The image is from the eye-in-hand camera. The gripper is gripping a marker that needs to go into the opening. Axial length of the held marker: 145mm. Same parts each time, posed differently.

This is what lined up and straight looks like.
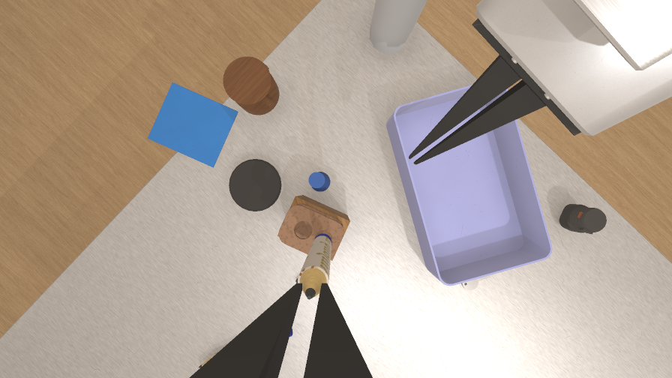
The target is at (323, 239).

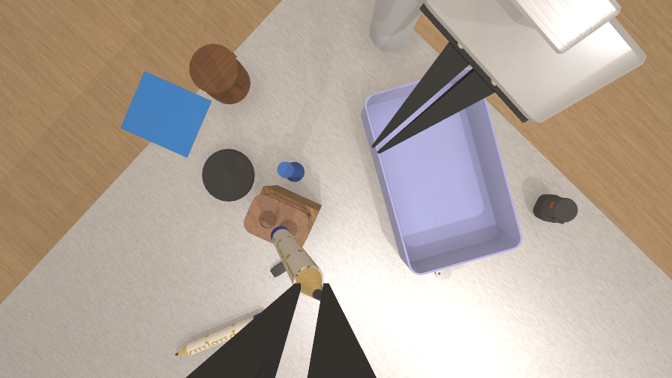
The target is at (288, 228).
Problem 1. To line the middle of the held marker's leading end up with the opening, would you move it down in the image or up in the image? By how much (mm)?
Up, 2.2 mm

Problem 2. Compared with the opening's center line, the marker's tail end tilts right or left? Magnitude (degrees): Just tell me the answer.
Right, 19°

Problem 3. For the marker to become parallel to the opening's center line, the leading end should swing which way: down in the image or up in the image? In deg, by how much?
Down, 2°
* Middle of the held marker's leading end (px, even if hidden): (280, 235)
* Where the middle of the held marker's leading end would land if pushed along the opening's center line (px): (284, 230)

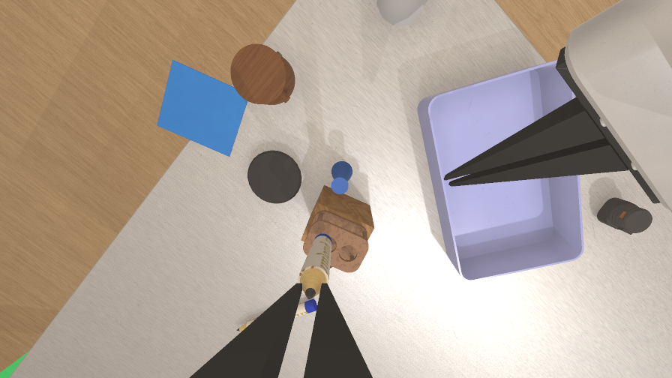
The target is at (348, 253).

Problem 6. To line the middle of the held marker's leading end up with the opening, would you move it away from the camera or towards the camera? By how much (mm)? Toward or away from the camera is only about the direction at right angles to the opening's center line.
Away, 16.4 mm

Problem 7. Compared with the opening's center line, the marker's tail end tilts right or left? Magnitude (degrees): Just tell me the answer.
Right, 1°

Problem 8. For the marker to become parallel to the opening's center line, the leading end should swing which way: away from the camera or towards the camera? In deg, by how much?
Towards, 16°
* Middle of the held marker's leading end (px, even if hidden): (322, 242)
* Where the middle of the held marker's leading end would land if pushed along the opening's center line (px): (324, 237)

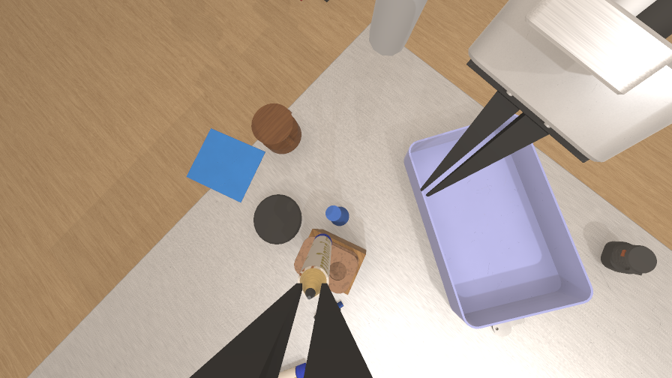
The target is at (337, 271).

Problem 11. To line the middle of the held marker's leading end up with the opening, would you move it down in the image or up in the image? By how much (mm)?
Down, 32.1 mm

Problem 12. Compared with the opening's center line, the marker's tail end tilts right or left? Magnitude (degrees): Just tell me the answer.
Right, 7°

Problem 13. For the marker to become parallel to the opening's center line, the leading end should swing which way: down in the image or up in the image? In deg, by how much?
Down, 8°
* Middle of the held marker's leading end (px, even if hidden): (322, 242)
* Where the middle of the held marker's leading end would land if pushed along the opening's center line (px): (326, 241)

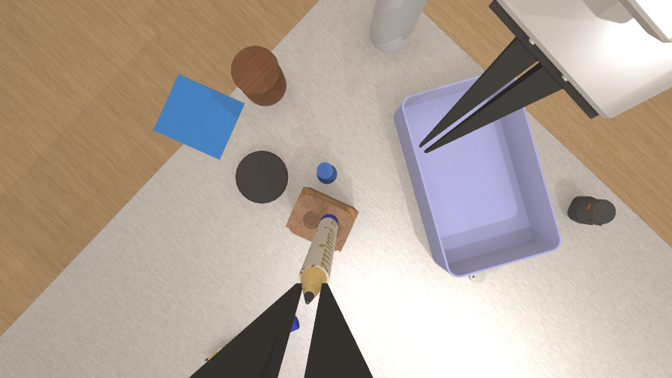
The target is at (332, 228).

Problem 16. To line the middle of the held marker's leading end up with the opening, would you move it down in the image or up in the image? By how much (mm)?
Down, 8.9 mm

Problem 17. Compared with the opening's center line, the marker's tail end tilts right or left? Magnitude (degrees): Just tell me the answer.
Left, 3°

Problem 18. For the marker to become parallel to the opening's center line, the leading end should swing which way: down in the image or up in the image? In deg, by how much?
Down, 9°
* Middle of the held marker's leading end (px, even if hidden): (329, 222)
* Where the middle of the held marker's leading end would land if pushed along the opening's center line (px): (329, 220)
